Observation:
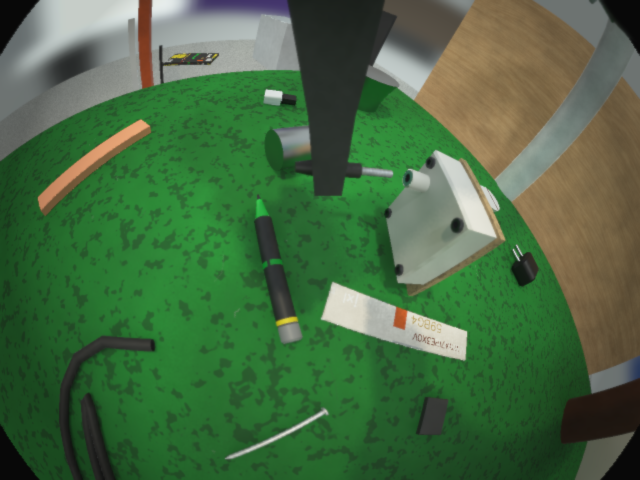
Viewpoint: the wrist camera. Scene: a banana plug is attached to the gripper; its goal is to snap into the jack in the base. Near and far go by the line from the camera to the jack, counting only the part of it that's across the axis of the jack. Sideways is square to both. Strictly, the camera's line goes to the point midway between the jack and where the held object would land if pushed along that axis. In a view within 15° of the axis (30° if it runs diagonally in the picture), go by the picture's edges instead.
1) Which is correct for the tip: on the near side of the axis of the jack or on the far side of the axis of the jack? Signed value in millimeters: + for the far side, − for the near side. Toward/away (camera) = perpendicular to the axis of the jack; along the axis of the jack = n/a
3.8
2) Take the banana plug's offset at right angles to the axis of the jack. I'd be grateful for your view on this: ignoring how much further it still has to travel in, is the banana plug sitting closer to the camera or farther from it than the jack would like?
farther
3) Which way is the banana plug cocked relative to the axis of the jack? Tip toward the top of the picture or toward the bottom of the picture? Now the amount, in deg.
9° up
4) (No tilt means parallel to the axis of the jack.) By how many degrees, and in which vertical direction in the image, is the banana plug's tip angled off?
9° up
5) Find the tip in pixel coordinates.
(391, 174)
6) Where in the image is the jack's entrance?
(407, 178)
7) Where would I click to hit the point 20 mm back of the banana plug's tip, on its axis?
(355, 170)
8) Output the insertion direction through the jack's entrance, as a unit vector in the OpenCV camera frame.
[0.96, 0.14, 0.26]
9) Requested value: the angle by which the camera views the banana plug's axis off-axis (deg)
59
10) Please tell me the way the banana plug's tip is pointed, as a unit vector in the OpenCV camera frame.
[0.97, -0.02, 0.24]
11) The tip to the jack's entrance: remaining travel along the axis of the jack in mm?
7.4 mm
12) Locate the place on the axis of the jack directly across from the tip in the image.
(395, 174)
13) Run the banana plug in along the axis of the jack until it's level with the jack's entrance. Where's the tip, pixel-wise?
(403, 177)
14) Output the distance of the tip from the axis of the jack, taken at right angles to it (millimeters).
3.8
